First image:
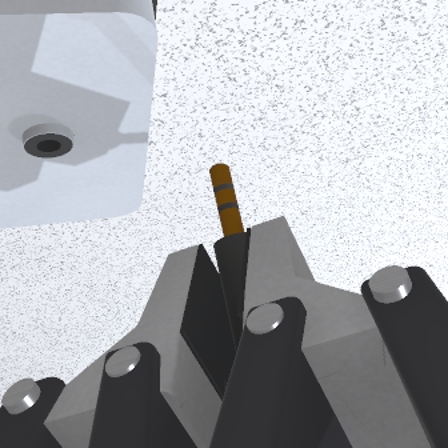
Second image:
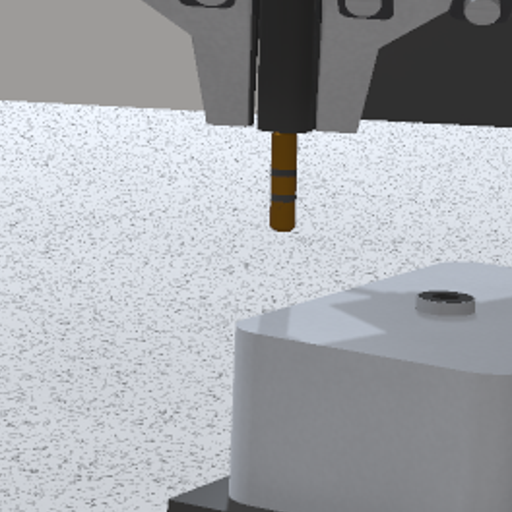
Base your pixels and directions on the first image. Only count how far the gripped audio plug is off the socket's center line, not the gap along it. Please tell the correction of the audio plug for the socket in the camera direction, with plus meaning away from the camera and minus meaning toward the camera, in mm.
-6 mm
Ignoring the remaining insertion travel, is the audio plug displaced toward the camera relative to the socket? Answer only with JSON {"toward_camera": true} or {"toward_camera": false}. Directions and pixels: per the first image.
{"toward_camera": false}
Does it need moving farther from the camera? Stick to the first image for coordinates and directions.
No.
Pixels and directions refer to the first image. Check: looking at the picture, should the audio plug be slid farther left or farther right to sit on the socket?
Farther left
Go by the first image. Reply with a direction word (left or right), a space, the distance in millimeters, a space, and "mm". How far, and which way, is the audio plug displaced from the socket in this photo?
right 27 mm
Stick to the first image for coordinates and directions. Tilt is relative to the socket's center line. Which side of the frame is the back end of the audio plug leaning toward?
Right
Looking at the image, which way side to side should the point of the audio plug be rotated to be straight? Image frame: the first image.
Right
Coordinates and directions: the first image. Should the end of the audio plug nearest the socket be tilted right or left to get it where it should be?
right
